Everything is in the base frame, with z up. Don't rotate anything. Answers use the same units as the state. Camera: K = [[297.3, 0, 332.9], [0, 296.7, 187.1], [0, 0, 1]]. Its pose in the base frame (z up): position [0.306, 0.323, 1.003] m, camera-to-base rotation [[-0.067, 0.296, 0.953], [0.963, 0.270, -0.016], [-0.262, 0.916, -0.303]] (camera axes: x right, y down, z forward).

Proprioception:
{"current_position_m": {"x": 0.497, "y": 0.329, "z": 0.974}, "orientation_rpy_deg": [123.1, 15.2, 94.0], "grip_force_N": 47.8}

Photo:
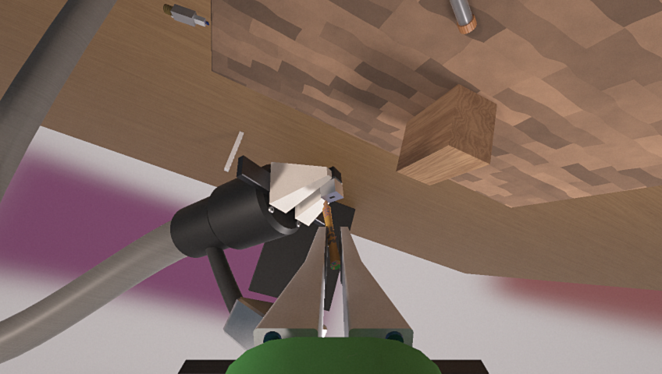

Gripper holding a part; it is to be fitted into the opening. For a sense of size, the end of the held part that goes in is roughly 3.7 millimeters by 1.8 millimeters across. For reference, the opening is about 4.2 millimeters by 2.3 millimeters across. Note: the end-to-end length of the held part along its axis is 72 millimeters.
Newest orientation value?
[123.1, 15.2, 94.0]
